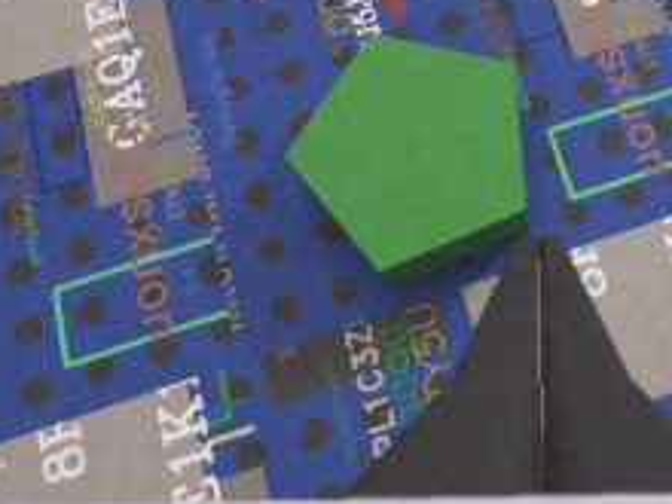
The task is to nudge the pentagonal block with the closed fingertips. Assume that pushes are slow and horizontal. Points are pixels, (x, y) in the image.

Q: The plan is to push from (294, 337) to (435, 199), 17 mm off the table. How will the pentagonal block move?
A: It slides, and turns counterclockwise by about 20° (seen from above).
